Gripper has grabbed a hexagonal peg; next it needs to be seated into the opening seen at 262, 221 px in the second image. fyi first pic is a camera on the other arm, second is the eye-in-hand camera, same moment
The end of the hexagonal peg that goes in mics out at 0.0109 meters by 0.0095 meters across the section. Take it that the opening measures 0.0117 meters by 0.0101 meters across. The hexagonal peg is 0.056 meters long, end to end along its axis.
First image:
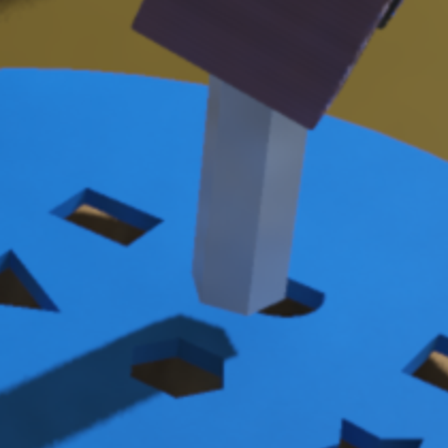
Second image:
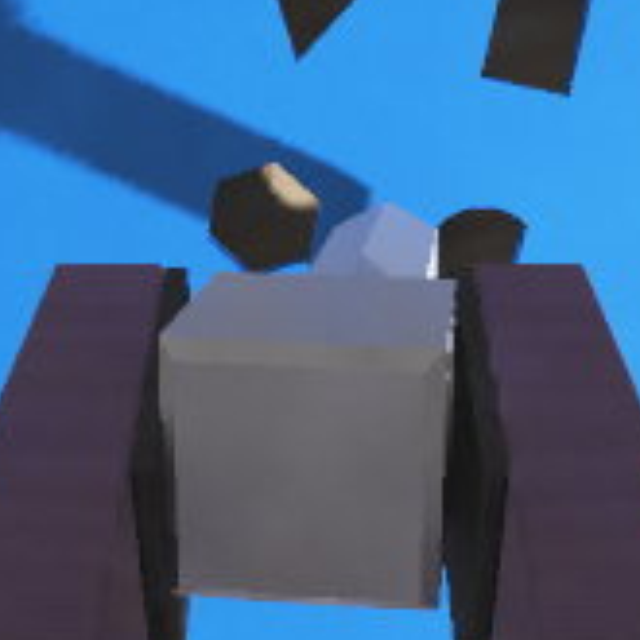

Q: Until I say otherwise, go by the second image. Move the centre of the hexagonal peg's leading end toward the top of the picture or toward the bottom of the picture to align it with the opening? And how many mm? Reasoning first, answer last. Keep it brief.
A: Leading end at (385, 257), opening at (262, 221)
Gap along the axis ≈ 5.1 mm
Pushed straight in, it lands at (383, 244)
Its miss has a component of 22.8 px toward the bottom of the picture
Scale that way ≈ 10.15 px/mm
Offset = 22.8 / 10.15 = 2.2 mm
Final answer: up, 2.2 mm
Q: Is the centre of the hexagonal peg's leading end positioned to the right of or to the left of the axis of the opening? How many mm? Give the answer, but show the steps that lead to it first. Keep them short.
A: Leading end at (385, 257), opening at (262, 221)
Gap along the axis ≈ 5.1 mm
Pushed straight in, it lands at (383, 244)
Its miss has a component of 120.8 px to the right
Scale that way ≈ 10.45 px/mm
Offset = 120.8 / 10.45 = 11.6 mm
Final answer: right, 11.6 mm
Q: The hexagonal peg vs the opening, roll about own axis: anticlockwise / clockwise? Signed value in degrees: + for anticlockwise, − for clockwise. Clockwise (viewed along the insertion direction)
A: 12
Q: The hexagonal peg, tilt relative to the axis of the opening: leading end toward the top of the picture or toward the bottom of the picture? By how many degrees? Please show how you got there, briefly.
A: Leading end at (385, 257)
50 mm back along its center line: (312, 448)
If it were straight, that would be at (419, 476)
The difference has a component of 25.5 px toward the top of the picture
At about 15.95 px/mm, that's 25.5 / 15.95 = 1.6 mm
Its back end leans asin(1.6 / 50) = 2° that way, so its leading end points toward the bottom of the picture
Final answer: down, 2 degrees
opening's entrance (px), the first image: (177, 367)
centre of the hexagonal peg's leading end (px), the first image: (237, 285)
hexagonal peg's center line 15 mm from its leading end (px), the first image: (250, 175)
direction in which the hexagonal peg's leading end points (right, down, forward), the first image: [0.03, 0.76, 0.65]
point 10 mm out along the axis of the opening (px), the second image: (257, 246)
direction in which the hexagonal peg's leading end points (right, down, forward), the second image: [0.13, -0.12, 0.98]
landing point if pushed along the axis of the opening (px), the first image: (230, 322)
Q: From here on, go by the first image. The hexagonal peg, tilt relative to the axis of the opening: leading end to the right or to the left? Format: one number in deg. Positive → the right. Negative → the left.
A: 3
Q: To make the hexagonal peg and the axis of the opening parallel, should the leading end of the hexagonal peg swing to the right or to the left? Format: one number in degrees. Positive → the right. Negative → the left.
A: -3
